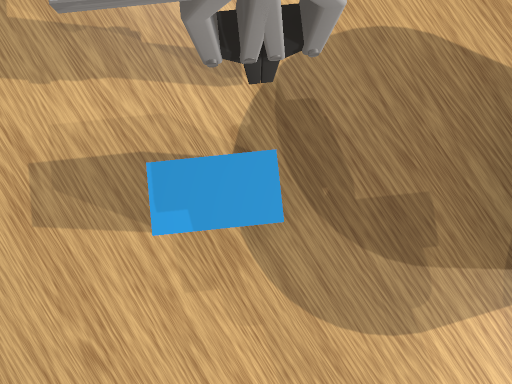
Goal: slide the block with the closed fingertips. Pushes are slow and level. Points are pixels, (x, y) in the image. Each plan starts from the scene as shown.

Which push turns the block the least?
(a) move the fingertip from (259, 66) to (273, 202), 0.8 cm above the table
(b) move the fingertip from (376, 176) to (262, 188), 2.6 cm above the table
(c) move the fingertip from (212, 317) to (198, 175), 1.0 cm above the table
(b)

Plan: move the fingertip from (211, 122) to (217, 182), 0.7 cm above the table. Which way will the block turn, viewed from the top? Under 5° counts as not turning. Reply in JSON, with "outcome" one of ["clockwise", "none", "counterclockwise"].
{"outcome": "none"}

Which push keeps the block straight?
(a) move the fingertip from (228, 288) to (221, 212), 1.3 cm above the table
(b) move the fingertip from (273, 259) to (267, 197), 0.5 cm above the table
(a)

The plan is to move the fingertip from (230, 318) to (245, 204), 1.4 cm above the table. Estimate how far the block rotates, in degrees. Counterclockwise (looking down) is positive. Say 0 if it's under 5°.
19

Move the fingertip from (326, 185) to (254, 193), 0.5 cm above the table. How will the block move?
It slides along with almost no turn.

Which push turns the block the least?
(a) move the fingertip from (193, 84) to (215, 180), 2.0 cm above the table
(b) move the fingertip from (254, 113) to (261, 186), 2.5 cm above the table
(a)
